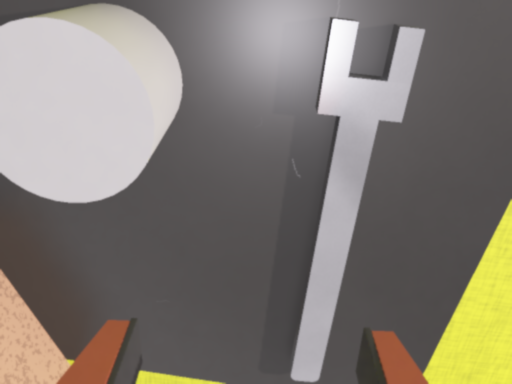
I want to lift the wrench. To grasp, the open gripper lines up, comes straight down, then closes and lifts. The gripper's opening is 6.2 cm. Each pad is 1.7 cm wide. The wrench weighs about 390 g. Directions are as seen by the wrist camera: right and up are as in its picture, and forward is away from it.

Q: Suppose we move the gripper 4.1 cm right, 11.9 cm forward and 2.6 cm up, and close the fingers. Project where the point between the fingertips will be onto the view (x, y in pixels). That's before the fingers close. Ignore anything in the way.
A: (327, 223)

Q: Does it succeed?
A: Yes.
